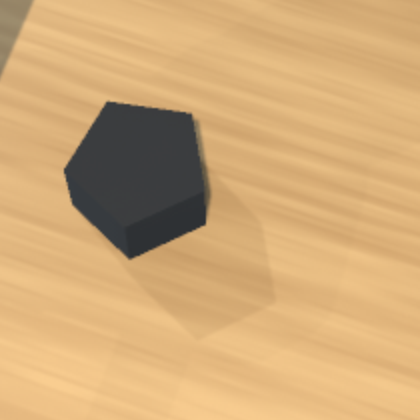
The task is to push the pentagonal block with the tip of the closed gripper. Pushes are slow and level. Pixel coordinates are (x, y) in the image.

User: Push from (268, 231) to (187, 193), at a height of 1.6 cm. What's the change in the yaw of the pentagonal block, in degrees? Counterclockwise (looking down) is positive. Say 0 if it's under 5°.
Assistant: 0
